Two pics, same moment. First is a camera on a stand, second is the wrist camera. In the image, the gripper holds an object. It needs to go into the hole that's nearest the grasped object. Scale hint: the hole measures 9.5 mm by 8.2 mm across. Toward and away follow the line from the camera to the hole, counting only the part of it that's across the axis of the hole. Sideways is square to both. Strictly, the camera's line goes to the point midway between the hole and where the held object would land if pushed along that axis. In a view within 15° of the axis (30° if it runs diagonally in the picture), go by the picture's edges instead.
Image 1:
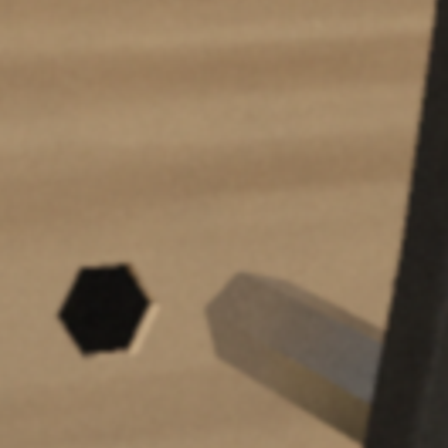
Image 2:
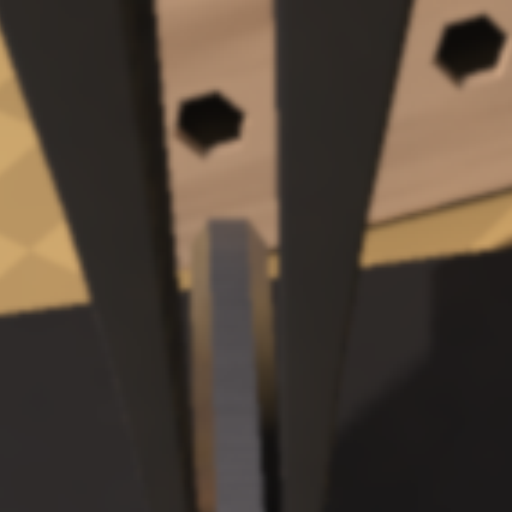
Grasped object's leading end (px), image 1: (251,318)
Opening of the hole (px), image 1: (108,311)
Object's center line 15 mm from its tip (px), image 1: (326,360)
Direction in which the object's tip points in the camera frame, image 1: [-0.36, -0.11, 0.93]
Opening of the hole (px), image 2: (210,125)
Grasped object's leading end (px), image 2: (229,245)
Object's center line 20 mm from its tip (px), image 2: (234,386)
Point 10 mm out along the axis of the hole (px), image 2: (207,177)
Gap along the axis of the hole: 27 mm
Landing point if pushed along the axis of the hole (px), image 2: (233,99)
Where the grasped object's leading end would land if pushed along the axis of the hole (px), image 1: (147,280)

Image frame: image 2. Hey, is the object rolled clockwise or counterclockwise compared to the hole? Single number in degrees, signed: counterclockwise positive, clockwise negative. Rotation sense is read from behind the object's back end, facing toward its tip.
-17

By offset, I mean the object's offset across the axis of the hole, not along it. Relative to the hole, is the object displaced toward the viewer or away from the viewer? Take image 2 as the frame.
Toward the viewer

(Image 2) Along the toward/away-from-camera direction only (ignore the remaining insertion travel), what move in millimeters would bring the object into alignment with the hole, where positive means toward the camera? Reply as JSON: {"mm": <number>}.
{"mm": -4}

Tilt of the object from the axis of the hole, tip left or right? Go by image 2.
Left

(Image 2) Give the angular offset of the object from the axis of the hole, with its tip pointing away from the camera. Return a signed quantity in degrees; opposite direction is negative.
-4

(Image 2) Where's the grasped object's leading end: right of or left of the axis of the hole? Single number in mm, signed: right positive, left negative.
+3

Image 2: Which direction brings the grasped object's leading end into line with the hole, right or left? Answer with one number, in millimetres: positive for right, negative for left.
-3

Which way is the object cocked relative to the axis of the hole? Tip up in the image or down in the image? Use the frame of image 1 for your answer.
Up

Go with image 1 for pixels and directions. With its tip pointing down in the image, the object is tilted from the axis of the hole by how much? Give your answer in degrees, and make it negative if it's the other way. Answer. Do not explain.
-4

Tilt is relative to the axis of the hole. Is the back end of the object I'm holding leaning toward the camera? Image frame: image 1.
No.

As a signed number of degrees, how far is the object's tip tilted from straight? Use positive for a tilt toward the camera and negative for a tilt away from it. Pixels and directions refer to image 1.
+3°
